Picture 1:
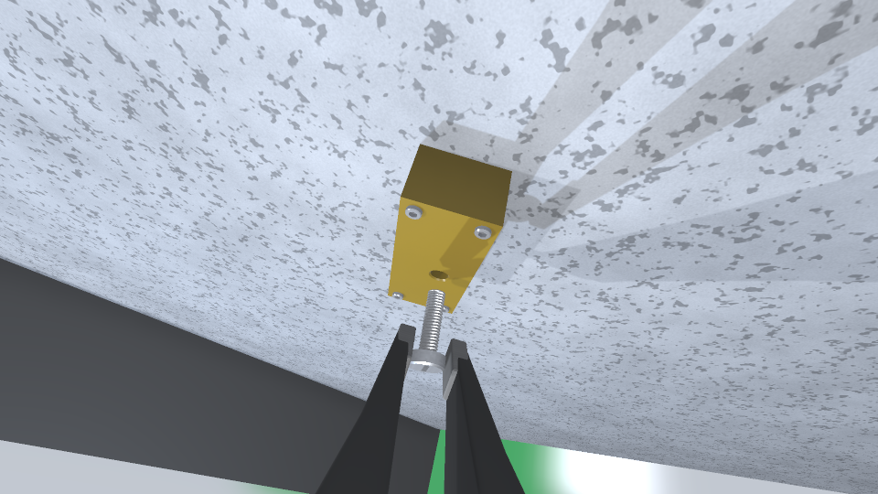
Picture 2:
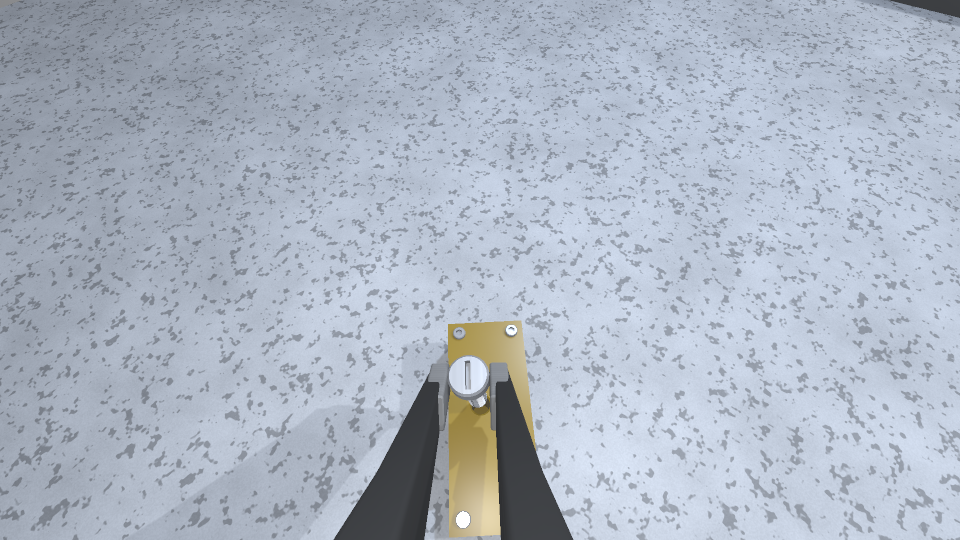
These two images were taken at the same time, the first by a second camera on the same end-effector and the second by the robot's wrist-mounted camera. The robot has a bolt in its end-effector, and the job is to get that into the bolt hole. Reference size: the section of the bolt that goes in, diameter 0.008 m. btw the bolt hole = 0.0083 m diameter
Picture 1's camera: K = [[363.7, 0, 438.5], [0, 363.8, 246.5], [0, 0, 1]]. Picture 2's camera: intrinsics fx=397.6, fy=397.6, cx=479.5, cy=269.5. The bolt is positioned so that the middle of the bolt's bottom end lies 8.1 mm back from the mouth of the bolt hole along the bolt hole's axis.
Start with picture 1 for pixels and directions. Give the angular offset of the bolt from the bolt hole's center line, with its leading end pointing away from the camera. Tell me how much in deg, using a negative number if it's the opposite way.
-1
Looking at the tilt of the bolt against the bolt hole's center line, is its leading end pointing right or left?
left
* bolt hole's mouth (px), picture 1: [439, 275]
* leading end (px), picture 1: [436, 292]
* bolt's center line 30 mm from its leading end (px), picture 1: [426, 361]
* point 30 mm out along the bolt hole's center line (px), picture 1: [422, 339]
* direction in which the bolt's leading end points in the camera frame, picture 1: [0.14, -0.85, 0.51]
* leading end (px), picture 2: [478, 398]
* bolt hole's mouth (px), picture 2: [480, 404]
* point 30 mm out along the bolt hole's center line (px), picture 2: [479, 384]
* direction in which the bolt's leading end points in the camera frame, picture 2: [0.11, 0.53, 0.84]
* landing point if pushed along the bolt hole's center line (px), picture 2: [478, 403]
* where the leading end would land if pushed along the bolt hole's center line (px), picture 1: [440, 277]
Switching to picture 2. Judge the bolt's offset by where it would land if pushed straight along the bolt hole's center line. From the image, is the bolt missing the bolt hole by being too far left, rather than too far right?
Yes
